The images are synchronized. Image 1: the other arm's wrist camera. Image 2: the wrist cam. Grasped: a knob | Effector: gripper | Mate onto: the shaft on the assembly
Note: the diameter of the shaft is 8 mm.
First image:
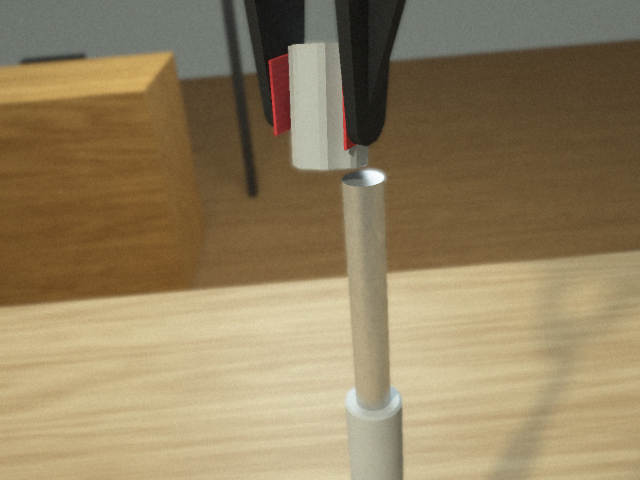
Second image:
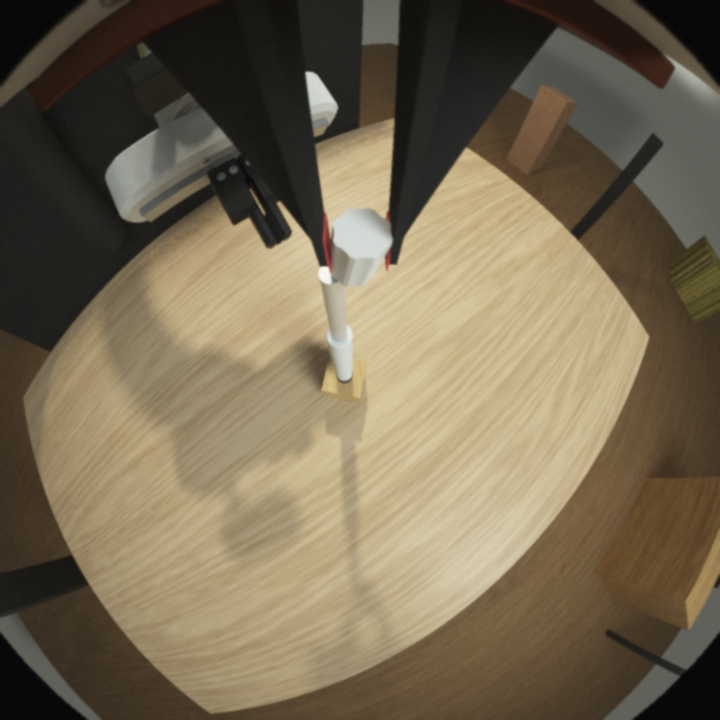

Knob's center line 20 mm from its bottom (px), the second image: (361, 236)
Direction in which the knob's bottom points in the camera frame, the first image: [0.03, 0.97, 0.24]
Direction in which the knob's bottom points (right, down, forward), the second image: [-0.13, 0.04, 0.99]
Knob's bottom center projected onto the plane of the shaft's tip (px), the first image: (330, 174)
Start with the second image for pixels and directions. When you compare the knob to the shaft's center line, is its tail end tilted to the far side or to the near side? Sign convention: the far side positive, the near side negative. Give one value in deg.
-13
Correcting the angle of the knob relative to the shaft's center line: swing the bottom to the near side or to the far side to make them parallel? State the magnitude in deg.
Near side, 13°
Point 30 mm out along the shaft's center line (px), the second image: (323, 201)
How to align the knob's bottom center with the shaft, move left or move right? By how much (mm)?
Left, 6.5 mm
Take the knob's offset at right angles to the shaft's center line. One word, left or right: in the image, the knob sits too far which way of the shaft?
right
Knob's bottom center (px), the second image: (352, 266)
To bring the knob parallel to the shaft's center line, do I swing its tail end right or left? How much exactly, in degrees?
Left, 5°
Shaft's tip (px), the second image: (331, 272)
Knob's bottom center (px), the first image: (330, 165)
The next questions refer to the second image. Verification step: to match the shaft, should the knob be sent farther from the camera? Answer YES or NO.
NO
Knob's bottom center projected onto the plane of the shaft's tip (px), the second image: (352, 269)
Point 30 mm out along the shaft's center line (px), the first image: (354, 11)
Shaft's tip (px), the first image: (362, 178)
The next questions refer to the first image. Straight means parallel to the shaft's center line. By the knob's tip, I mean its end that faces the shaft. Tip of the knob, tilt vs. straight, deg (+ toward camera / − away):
14°
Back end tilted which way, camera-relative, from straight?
Away from the camera.
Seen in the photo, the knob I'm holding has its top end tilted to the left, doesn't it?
No
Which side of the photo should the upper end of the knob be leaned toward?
The left.
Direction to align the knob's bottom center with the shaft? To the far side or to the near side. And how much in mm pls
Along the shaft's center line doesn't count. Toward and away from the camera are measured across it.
Near side, 2.7 mm
